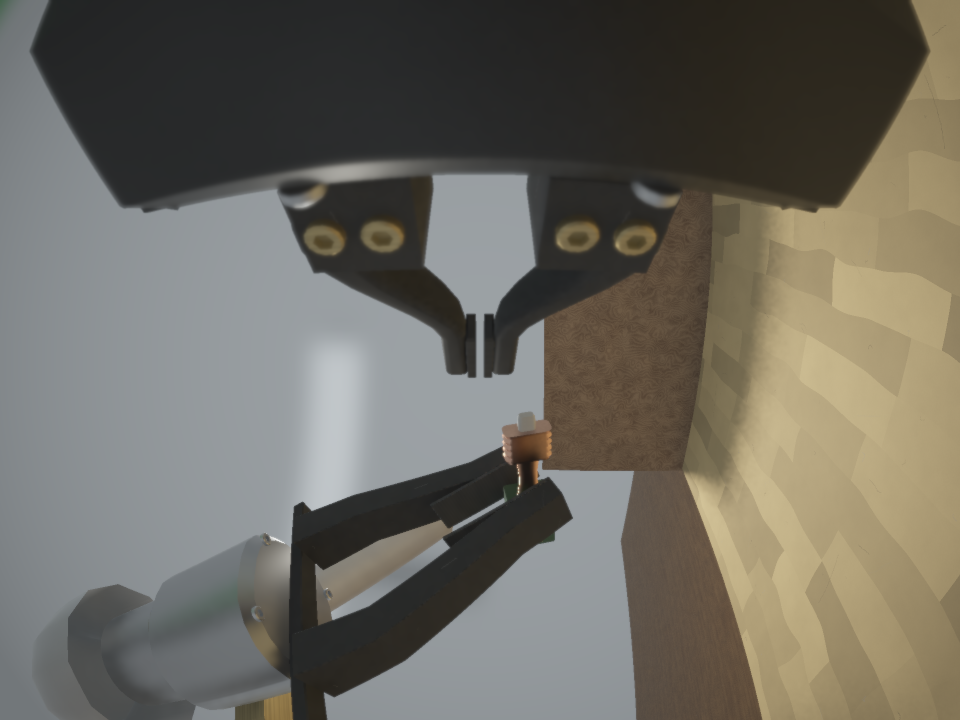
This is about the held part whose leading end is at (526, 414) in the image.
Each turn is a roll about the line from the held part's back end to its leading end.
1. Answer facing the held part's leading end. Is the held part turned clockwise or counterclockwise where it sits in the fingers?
clockwise
